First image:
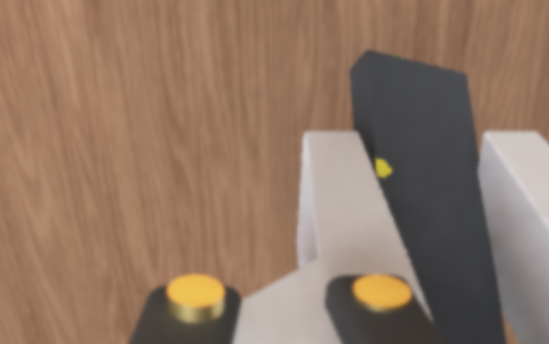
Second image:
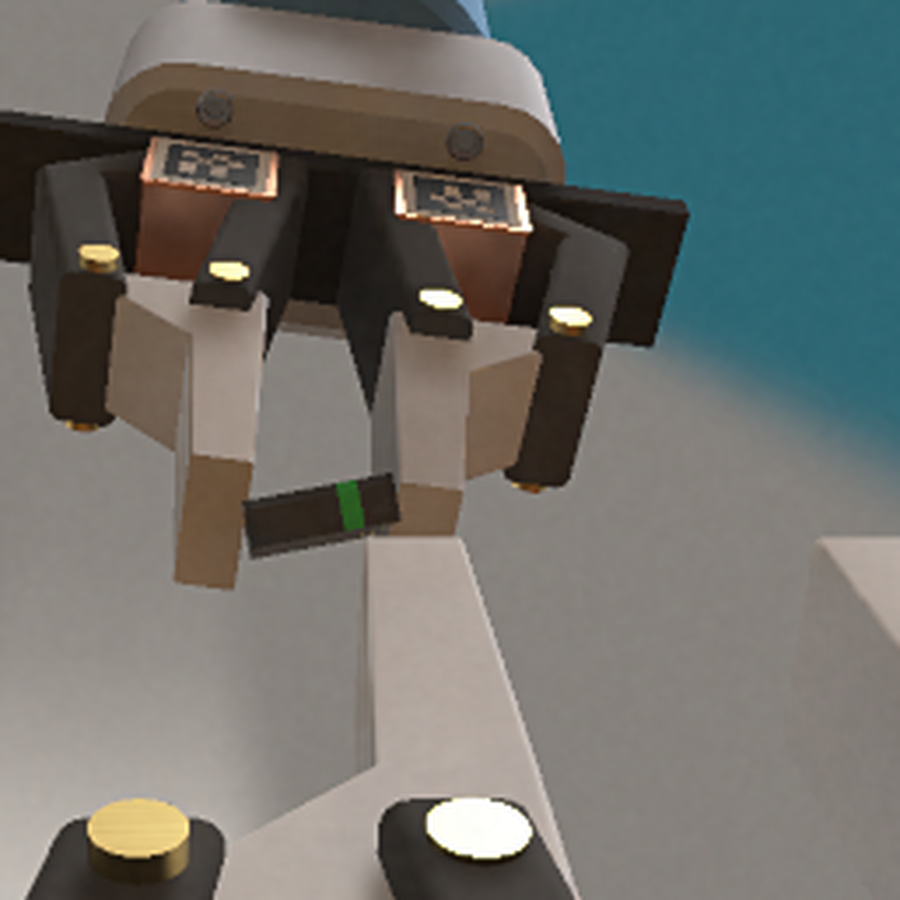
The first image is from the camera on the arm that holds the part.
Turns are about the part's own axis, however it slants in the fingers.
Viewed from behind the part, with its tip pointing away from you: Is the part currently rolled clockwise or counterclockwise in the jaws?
clockwise
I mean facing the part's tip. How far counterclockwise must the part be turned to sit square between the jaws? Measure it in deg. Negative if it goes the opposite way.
-19
